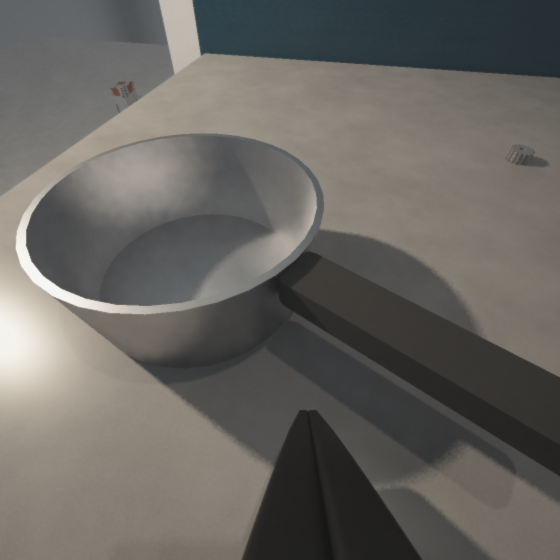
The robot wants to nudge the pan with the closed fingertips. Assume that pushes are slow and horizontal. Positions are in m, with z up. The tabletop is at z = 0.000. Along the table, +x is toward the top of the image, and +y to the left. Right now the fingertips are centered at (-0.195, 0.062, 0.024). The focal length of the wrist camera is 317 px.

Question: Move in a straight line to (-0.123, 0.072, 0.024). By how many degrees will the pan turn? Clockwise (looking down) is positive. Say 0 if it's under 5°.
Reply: -15

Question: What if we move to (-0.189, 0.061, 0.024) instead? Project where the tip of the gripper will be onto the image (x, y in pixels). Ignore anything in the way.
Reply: (308, 403)
